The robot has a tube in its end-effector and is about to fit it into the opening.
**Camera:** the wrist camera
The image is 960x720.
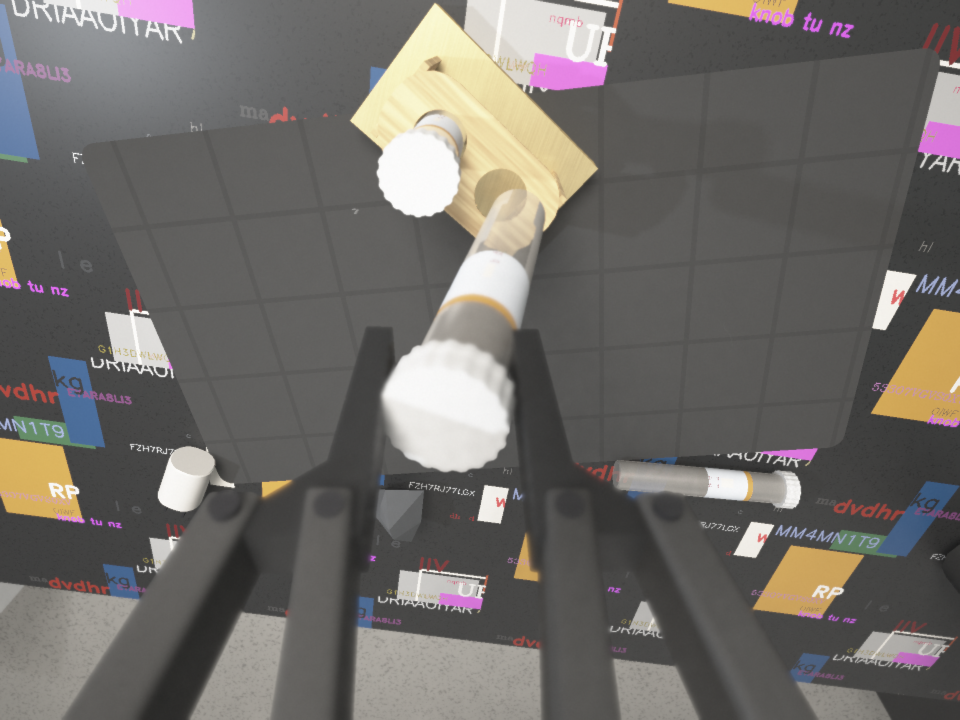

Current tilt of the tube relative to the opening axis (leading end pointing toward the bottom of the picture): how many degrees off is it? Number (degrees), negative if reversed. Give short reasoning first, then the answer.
Leading end at [518, 215]
50 mm back along its center line: [498, 271]
If it were straight, that would be at [522, 265]
The difference has a component of 7.0 px toward the bottom of the picture
At about 3.29 px/mm, that's 7.0 / 3.29 = 2.1 mm
Its tail end leans asin(2.1 / 50) = 2° that way, so its leading end points toward the top of the picture
So: -2

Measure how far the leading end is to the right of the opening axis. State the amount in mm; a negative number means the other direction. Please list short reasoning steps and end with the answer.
Leading end at [518, 215], opening at [500, 196]
Gap along the axis ≈ 38.1 mm
Pushed straight in, it lands at [516, 190]
Its miss has a component of 15.3 px to the right
Scale that way ≈ 2.38 px/mm
Offset = 15.3 / 2.38 = 6.4 mm
So: 6.4

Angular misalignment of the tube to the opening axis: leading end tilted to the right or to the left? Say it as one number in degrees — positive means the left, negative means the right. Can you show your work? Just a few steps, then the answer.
Leading end at [518, 215]
50 mm back along its center line: [498, 271]
If it were straight, that would be at [522, 265]
The difference has a component of 24.2 px to the left
At about 3.48 px/mm, that's 24.2 / 3.48 = 7.0 mm
Its tail end leans asin(7.0 / 50) = 8° that way, so its leading end points to the right
So: -8

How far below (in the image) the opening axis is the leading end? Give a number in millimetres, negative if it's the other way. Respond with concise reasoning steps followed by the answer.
Leading end at [518, 215], opening at [500, 196]
Gap along the axis ≈ 38.1 mm
Pushed straight in, it lands at [516, 190]
Its miss has a component of 5.8 px toward the top of the picture
Scale that way ≈ 2.41 px/mm
Offset = 5.8 / 2.41 = 2.4 mm
So: -2.4

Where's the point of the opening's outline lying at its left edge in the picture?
[474, 195]

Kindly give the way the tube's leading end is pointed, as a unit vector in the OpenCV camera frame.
[0.17, -0.53, 0.83]

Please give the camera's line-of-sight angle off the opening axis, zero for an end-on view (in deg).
14

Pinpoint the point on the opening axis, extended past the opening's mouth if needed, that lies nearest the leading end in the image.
[500, 222]

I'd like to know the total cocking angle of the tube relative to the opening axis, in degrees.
8

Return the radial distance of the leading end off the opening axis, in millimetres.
6.8
